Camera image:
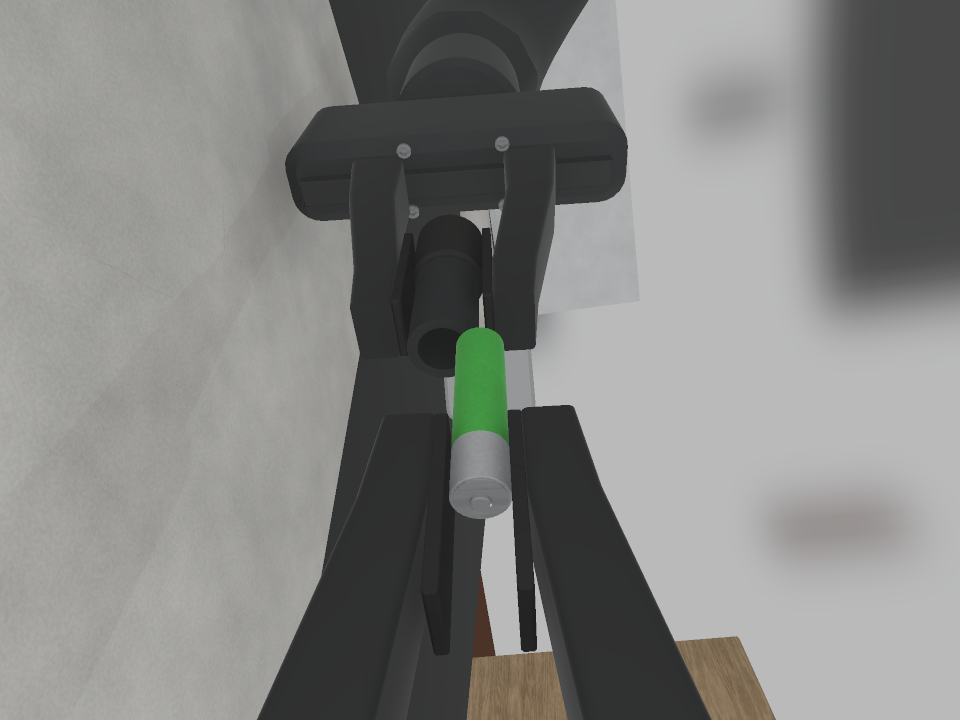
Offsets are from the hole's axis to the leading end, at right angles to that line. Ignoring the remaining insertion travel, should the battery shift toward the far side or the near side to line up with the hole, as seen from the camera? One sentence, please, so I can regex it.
It should shift toward the far side.
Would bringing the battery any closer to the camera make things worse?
Yes
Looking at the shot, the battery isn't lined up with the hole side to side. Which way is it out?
Right
